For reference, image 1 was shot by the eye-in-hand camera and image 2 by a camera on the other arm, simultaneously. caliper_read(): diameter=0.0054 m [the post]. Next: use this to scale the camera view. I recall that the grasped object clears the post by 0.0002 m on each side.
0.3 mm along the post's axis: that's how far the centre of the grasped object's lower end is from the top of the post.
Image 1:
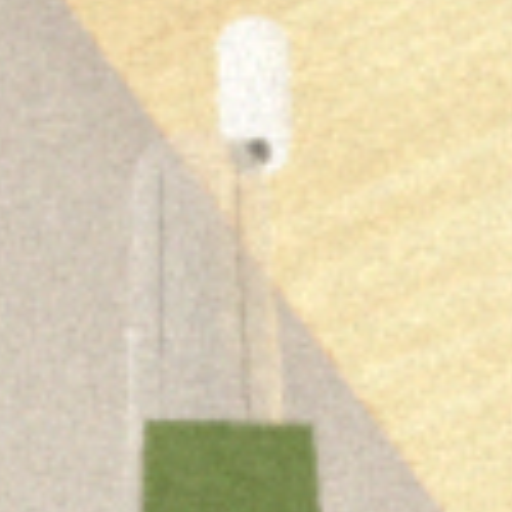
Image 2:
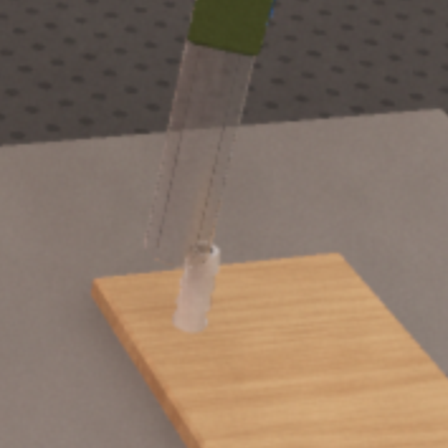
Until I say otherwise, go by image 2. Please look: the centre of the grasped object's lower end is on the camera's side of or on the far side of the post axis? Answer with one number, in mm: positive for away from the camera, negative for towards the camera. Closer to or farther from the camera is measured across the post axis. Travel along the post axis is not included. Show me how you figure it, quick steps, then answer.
Image 2: leading end at (176, 250), post at (204, 249)
Image 1: leading end at (199, 183), post at (256, 152)
Let g be the gap along the axis, d the offset away from image 2's camera, and s the offset to the right in image 2
s ≈ -4.1 mm
In image 2 it looks -1.0 mm out along the axis: 0.85 g + 0.53 d + 0.01 s = -1.0
In image 1 it looks 2.1 mm out along the axis: 0.58 g - 0.81 d + 0.01 s = 2.1
Solving: g = 0.4 mm, d = -2.4 mm
=> -2.4

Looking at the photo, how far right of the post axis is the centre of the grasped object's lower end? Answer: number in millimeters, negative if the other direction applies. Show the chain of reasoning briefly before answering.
Leading end at (176, 250), post at (204, 249)
Gap along the axis ≈ 0.3 mm
Pushed straight on, it lands at (175, 252)
Its miss has a component of 27.8 px left
Scale that way ≈ 6.76 px/mm
Offset = 27.8 / 6.76 = 4.1 mm
=> -4.1

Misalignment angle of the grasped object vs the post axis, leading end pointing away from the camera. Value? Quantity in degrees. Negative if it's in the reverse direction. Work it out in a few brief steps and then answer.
Leading end at (176, 250)
30 mm back along its center line: (216, 69)
If it were straight, that would be at (211, 71)
The difference has a component of 3.5 px away from the camera
At about 3.17 px/mm, that's 3.5 / 3.17 = 1.1 mm
Its back end leans asin(1.1 / 30) = 2° that way, so its leading end points towards the camera
=> -2
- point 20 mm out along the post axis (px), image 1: (260, 333)
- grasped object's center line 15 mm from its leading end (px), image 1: (202, 310)
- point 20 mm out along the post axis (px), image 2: (228, 133)
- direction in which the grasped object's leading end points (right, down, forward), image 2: [-0.08, 0.83, 0.55]
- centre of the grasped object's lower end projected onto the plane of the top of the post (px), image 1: (199, 180)

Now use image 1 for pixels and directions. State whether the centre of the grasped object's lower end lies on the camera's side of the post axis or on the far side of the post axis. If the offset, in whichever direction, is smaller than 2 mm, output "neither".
far side

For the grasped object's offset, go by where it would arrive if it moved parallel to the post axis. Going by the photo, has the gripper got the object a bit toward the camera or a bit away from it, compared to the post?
A bit away from the camera, 2.5 mm.
